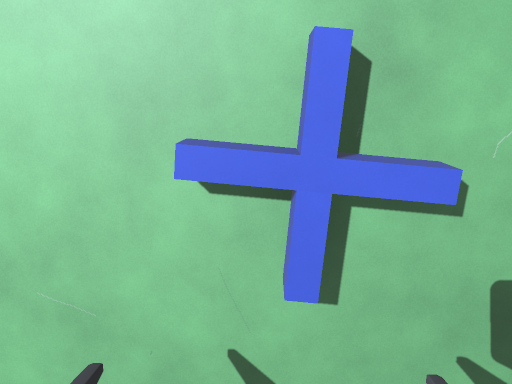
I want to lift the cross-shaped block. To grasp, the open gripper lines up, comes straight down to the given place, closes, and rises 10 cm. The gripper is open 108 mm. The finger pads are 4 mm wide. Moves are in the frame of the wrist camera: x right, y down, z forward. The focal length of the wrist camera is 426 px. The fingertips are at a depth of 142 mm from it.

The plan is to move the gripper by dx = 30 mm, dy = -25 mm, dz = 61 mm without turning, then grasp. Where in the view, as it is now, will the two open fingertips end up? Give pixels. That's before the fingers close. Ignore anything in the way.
(211, 264) and (437, 270)

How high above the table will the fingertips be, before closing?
14 mm

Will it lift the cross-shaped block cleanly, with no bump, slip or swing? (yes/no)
yes

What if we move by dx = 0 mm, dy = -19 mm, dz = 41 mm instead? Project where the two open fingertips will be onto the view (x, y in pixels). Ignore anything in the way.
(137, 285) and (387, 292)

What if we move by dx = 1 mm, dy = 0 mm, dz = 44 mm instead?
(141, 326) and (387, 334)
